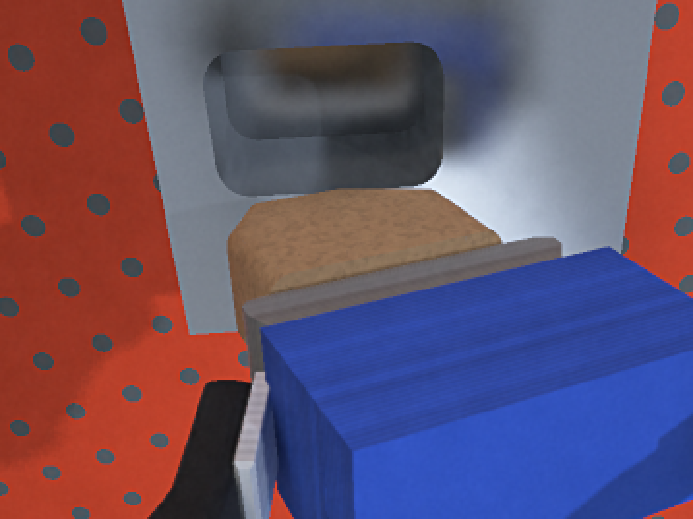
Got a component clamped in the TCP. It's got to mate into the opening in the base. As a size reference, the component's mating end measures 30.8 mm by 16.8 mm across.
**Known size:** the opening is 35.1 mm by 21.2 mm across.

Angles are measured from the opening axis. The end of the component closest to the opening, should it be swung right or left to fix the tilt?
It should be swung right.
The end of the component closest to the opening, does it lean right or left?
It leans left.
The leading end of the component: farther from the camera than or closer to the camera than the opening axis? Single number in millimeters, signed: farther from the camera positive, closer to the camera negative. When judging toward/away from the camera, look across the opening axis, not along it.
11
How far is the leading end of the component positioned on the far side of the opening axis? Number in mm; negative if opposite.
11
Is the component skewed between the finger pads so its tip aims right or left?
Left
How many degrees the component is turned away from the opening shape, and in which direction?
2° clockwise
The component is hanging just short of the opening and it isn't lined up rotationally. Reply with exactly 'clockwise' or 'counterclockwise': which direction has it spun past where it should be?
clockwise
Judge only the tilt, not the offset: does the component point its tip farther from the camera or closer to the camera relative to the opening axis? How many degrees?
0°
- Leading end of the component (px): [299, 223]
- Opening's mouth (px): [327, 122]
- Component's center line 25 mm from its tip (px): [372, 296]
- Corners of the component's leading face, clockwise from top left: [246, 205], [346, 187], [348, 241], [252, 260]
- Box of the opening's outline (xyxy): [204, 42, 443, 195]
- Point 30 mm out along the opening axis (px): [333, 197]
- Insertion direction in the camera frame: [-0.08, -0.61, 0.79]
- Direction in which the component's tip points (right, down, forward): [-0.45, -0.55, 0.70]
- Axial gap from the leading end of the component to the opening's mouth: 11 mm
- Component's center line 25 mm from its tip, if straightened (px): [299, 304]
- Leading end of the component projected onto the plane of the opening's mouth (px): [299, 195]
